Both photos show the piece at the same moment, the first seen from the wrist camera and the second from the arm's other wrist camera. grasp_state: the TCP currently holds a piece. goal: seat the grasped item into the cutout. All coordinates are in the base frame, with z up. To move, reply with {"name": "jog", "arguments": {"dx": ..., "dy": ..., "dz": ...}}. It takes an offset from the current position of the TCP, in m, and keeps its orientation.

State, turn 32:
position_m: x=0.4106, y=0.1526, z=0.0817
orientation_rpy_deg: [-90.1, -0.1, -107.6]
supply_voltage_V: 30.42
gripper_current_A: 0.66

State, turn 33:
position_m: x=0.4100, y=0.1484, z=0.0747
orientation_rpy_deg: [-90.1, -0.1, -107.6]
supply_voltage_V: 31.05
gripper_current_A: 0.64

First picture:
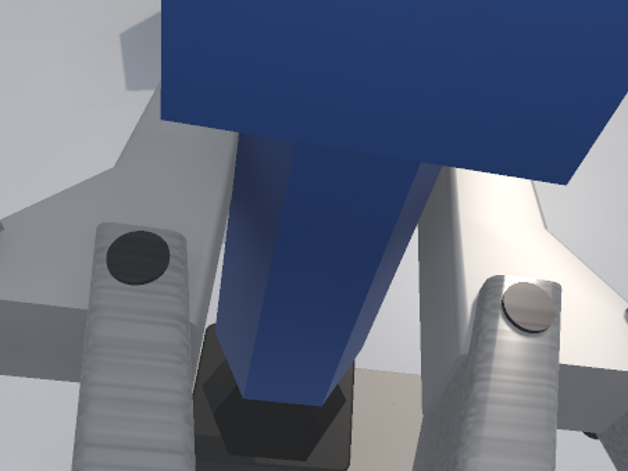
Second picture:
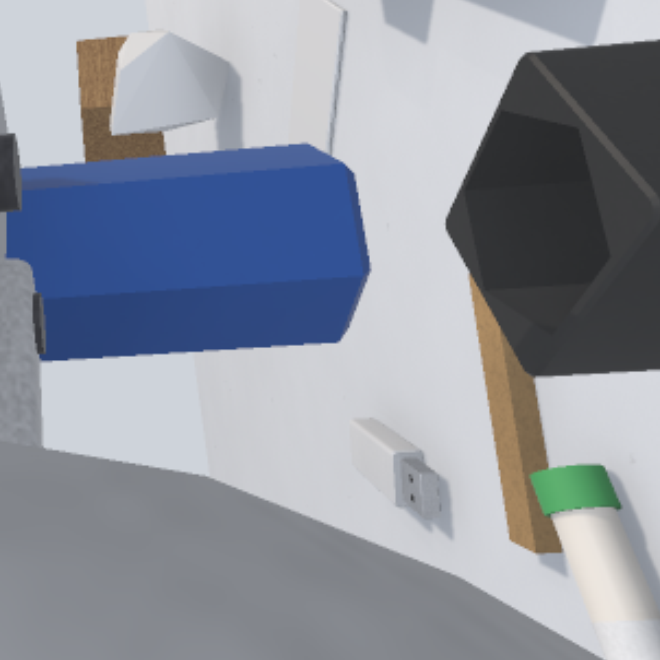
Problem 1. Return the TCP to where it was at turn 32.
{"name": "jog", "arguments": {"dx": 0.0006, "dy": 0.0042, "dz": 0.0070}}

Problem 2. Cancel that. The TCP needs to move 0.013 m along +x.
{"name": "jog", "arguments": {"dx": 0.0130, "dy": 0.0000, "dz": 0.0000}}
